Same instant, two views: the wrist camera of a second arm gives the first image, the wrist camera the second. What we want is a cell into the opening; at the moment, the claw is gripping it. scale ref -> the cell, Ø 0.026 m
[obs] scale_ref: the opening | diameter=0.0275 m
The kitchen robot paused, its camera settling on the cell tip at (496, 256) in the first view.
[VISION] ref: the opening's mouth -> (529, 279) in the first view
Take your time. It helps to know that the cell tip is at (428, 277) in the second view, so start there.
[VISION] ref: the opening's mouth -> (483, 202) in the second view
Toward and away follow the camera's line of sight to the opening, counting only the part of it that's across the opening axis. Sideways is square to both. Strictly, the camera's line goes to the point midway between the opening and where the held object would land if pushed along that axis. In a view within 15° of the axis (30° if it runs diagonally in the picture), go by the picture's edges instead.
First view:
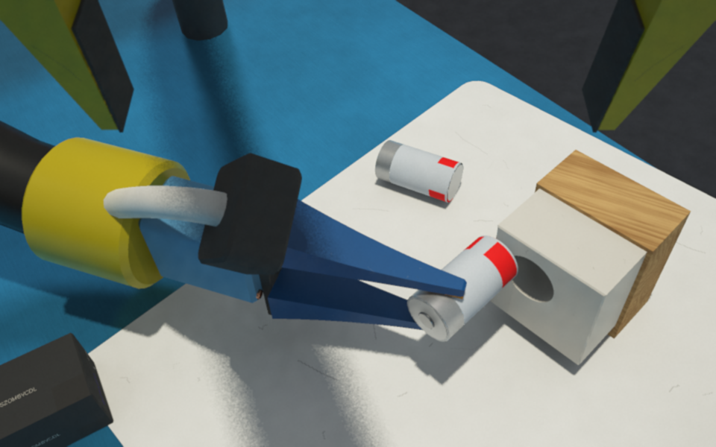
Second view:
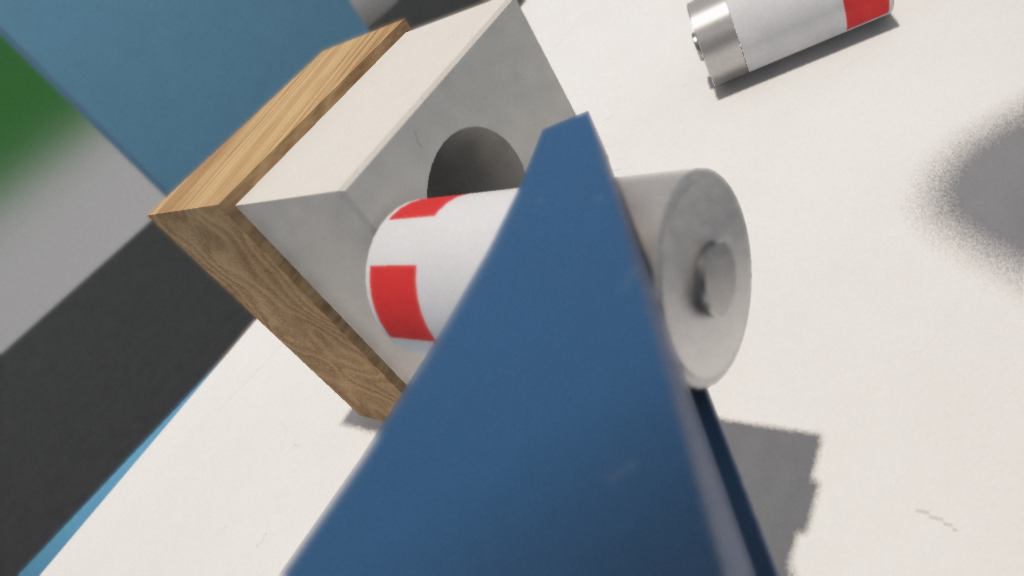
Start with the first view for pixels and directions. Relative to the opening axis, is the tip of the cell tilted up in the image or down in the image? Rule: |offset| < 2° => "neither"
neither
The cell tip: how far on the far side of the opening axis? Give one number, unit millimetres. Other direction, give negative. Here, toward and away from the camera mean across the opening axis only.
6.3
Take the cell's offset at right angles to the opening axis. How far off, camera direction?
6.3 mm too far from the camera.
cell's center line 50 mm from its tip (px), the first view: (427, 319)
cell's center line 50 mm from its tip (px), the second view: (710, 278)
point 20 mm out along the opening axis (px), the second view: (572, 194)
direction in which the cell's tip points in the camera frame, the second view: [-0.75, -0.02, 0.66]
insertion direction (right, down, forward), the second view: [-0.75, -0.02, 0.66]
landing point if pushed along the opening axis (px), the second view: (427, 277)
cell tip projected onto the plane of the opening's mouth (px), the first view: (496, 256)
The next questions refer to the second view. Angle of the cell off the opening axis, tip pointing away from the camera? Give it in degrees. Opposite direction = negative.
0
